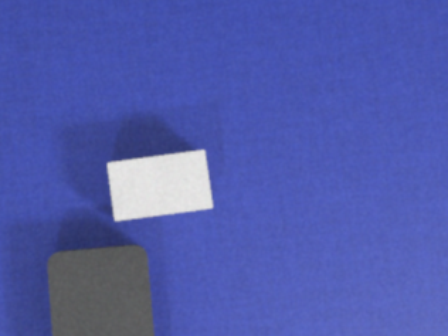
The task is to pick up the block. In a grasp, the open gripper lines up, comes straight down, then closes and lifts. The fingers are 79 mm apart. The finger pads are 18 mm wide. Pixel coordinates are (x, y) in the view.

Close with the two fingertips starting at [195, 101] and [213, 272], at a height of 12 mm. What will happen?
It's held firmly, and lifts cleanly.
